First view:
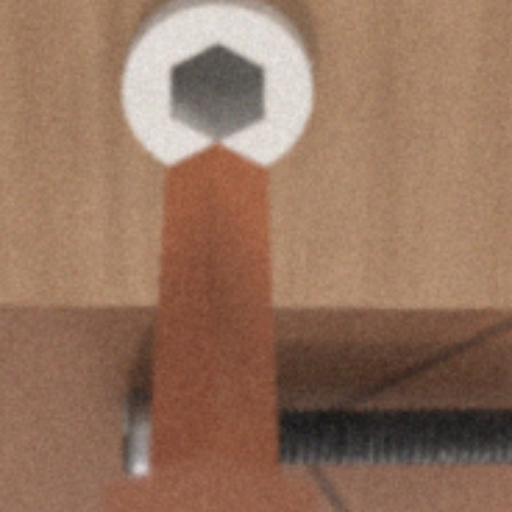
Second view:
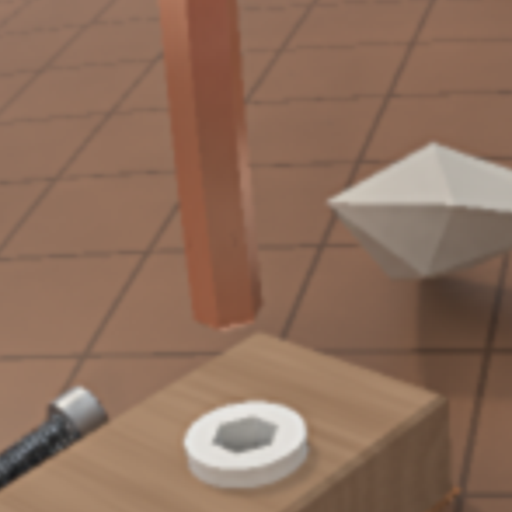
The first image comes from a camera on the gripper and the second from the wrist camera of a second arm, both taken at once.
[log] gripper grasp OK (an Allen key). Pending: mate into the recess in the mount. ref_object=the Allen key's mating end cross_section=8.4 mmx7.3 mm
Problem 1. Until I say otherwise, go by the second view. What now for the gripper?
It's lined up and straight, so slide it straight in.
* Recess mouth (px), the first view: [217, 93]
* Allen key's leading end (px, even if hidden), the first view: [216, 190]
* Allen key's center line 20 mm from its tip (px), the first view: [215, 334]
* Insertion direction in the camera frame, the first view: [0.00, -0.49, 0.87]
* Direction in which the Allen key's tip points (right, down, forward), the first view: [0.00, -0.48, 0.88]
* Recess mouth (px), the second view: [245, 434]
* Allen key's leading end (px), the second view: [228, 315]
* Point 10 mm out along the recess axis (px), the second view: [235, 363]
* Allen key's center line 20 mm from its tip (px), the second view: [211, 154]
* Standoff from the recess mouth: 16 mm
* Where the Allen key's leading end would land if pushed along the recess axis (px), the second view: [244, 434]
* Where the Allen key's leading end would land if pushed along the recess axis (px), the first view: [217, 94]
